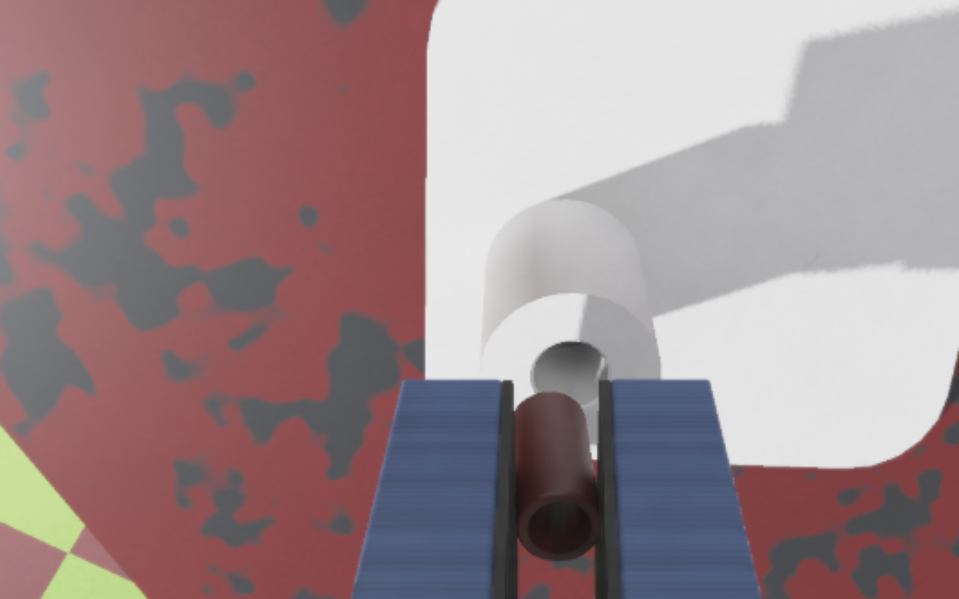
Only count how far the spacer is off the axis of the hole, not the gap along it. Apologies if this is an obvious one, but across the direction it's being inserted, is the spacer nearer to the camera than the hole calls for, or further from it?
further
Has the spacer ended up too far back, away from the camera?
Yes
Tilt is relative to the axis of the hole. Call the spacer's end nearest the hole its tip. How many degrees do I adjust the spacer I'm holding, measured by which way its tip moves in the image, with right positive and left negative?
2°
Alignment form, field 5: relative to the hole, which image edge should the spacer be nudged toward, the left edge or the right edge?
Right edge
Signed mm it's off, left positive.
2.5 mm
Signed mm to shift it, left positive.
-2.5 mm
